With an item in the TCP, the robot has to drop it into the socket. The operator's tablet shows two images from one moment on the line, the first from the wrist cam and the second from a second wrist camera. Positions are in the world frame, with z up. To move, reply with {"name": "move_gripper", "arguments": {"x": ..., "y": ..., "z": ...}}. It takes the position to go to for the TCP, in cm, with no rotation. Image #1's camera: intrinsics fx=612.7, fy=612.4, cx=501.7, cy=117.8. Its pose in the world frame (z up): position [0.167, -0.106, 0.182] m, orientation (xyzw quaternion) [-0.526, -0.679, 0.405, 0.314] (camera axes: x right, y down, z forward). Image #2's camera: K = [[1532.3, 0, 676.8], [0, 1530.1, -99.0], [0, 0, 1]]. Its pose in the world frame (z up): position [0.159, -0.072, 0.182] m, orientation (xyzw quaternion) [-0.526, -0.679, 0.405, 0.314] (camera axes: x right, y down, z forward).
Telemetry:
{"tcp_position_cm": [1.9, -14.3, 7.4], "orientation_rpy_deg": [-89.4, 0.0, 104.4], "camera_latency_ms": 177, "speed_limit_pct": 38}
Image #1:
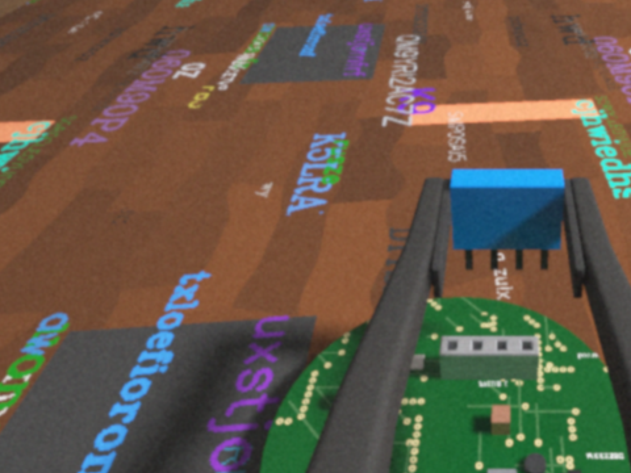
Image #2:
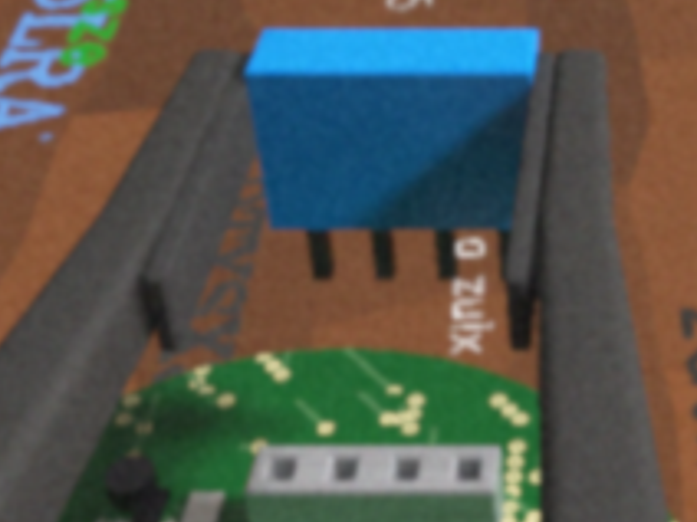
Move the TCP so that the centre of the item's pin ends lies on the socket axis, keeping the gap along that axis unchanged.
{"name": "move_gripper", "arguments": {"x": 3.2, "y": -14.5, "z": 7.4}}
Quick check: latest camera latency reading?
177 ms
